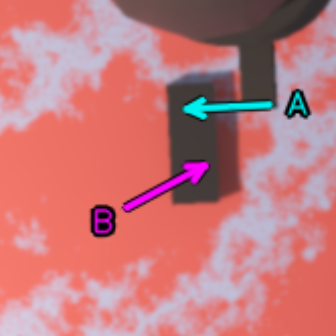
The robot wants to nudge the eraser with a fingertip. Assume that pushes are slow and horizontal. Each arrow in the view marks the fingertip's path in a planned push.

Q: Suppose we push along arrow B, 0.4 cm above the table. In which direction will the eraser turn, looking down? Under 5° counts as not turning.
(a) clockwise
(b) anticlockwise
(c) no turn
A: b
